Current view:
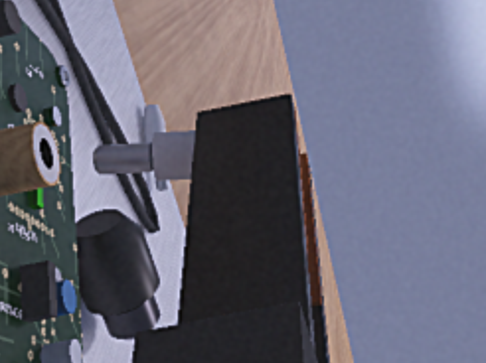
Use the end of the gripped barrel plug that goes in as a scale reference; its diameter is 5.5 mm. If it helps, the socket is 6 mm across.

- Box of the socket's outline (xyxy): [39, 137, 53, 169]
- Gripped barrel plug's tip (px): (95, 160)
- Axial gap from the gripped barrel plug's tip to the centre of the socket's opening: 9.3 mm
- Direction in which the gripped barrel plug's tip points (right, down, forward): [-0.99, 0.06, -0.09]
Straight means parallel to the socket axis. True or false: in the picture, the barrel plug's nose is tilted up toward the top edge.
True
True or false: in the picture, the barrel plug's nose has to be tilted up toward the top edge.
False
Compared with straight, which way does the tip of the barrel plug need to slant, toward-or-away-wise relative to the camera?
Away from the camera
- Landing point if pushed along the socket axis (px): (45, 170)
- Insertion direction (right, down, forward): [-0.98, 0.20, 0.04]
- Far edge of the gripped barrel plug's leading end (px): (97, 159)
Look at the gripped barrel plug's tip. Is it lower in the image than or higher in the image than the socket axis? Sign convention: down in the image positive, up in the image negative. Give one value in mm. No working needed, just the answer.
3.0
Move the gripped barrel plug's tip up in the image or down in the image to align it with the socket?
Up
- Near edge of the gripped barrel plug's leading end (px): (93, 161)
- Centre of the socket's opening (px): (46, 153)
